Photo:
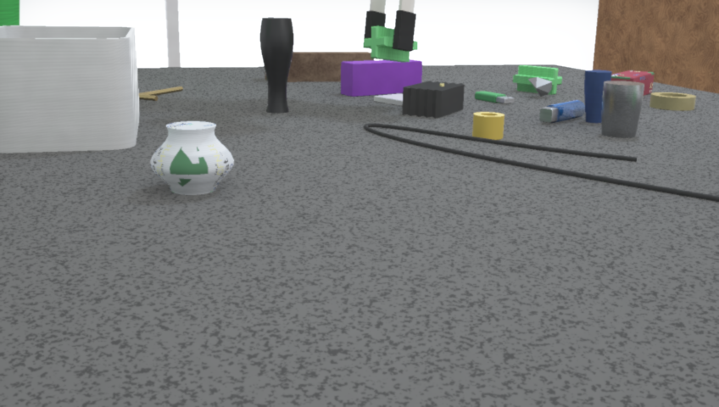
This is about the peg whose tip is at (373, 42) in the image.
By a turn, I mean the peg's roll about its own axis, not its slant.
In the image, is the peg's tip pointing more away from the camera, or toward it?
toward
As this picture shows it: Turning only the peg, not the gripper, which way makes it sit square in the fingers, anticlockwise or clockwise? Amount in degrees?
clockwise, 6 degrees
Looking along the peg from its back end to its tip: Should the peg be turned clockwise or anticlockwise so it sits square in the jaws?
anticlockwise
